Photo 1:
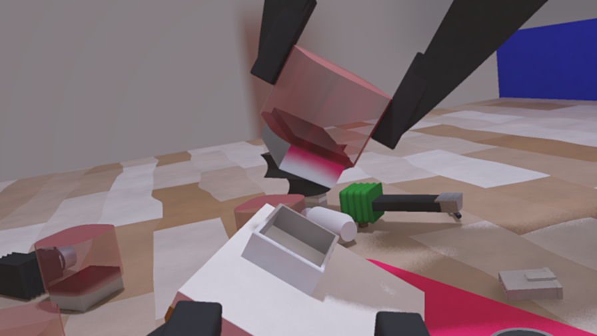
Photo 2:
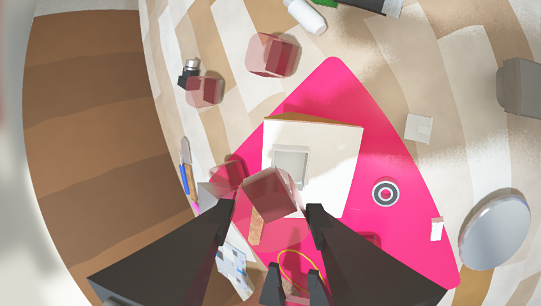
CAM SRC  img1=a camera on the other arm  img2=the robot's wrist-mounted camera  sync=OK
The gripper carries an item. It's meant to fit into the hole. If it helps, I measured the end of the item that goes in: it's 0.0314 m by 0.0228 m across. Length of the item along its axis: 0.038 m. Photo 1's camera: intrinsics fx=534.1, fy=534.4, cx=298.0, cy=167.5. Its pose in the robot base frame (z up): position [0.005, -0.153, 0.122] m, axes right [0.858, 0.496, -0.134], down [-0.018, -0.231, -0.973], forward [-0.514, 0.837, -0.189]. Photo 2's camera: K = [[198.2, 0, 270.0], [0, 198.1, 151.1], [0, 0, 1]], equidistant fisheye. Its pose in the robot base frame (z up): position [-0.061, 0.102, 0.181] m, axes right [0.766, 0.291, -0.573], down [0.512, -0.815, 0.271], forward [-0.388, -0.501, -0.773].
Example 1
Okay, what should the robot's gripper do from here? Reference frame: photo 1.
Tilt the item's back end 2.3° nearer to the camera, pivoting on its leading end. Turn it 31.0° clockwise, as seen from its back end. Shift the item 15 mm to the right. Then push it straight in.
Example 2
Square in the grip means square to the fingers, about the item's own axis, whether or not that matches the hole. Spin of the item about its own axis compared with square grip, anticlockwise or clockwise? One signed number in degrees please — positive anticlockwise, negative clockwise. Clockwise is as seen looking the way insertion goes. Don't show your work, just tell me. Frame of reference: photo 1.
31.0
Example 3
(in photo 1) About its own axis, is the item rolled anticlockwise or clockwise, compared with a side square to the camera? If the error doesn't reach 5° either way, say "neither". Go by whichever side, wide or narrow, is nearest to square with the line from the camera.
Anticlockwise
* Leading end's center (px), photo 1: [294, 161]
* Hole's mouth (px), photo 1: [299, 234]
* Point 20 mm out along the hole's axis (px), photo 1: [323, 191]
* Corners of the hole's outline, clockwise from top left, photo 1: [282, 205], [335, 235], [320, 267], [258, 232]
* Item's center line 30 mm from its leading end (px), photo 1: [331, 91]
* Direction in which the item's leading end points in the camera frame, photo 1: [-0.45, 0.85, 0.26]
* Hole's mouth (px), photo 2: [289, 172]
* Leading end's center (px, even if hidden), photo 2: [270, 189]
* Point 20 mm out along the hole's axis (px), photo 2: [291, 185]
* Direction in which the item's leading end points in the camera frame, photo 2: [0.00, -0.33, 0.94]
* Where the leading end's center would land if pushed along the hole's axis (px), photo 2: [270, 172]
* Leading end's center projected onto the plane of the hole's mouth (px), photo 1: [266, 216]
